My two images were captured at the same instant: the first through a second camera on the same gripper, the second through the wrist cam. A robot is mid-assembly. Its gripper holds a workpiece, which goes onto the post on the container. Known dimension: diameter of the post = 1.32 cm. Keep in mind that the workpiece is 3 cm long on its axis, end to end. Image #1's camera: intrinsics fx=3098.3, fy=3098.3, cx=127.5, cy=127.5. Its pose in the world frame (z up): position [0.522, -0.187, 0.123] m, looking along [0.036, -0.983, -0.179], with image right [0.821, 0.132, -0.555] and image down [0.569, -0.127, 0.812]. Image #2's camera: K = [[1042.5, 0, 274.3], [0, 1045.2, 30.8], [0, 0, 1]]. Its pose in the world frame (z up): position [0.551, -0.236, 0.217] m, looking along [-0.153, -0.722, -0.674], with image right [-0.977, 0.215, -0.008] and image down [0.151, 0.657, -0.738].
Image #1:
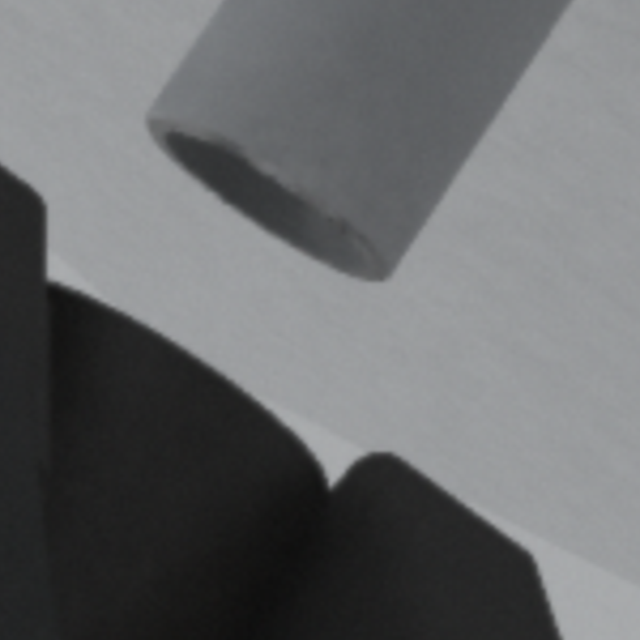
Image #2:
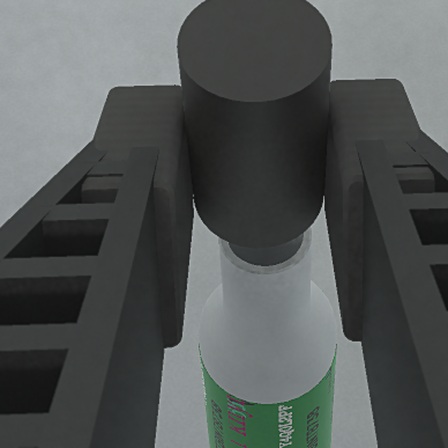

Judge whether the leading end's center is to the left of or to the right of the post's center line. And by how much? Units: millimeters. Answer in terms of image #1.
Right, 0.7 mm
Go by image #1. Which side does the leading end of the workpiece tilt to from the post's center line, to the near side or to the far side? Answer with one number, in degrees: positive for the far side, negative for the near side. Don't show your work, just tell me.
+5
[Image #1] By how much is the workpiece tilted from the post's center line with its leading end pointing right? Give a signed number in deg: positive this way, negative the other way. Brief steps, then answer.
Leading end at [162, 382]
10 mm back along its center line: [40, 572]
If it were straight, that would be at [35, 571]
The difference has a component of 5.0 px right
At about 22.96 px/mm, that's 5.0 / 22.96 = 0.2 mm
Its rear end leans asin(0.2 / 10) = 1° that way, so its leading end points left
=> -1
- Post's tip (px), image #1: [264, 201]
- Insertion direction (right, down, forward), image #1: [0.55, -0.81, 0.18]
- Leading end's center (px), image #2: [258, 191]
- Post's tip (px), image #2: [265, 233]
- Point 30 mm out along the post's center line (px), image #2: [261, 83]
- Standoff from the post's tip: 9.3 mm
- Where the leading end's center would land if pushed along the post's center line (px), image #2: [260, 234]
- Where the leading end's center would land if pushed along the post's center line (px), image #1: [276, 210]
